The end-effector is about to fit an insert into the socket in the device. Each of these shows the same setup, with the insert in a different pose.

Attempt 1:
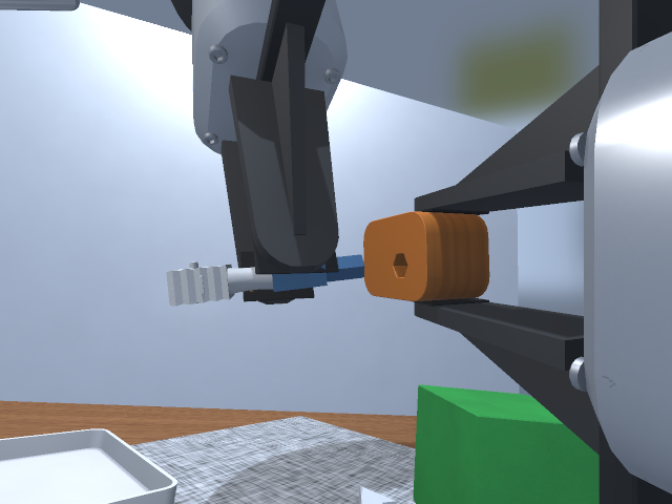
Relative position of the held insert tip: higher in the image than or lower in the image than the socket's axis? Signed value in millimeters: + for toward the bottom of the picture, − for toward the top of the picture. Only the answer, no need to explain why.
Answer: -0.1
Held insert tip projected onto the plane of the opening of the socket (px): (399, 265)
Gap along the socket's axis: 12.5 mm

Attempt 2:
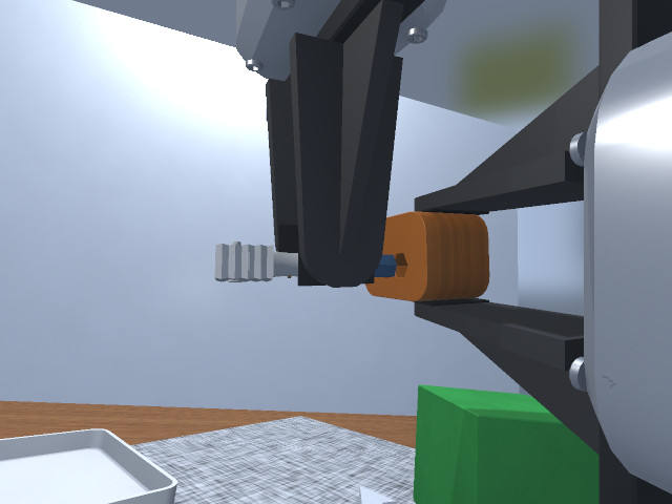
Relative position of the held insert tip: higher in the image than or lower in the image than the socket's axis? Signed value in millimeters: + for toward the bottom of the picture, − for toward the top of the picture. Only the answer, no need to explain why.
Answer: 0.1
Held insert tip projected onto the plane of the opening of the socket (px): (396, 266)
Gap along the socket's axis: 1.7 mm

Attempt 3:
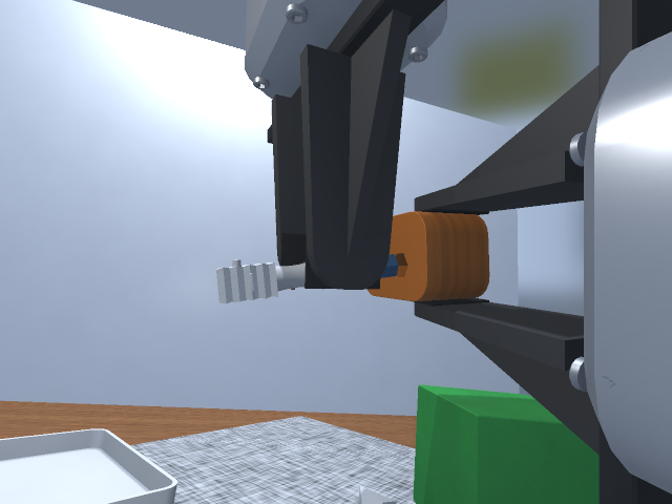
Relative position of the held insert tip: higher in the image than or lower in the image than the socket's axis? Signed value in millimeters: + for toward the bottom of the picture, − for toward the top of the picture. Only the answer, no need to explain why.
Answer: -0.2
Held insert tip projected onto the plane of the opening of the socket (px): (397, 265)
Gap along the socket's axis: 1.5 mm

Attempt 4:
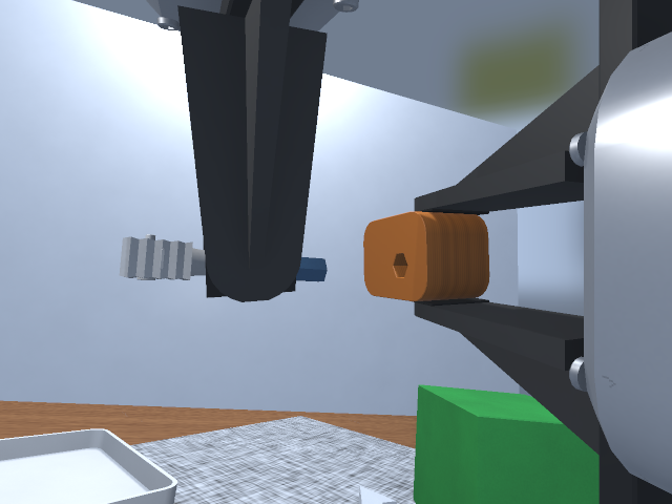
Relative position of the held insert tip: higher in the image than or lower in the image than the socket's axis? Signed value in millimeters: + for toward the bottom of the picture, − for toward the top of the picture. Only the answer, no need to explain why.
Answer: 1.0
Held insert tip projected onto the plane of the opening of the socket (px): (389, 269)
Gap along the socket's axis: 22.0 mm
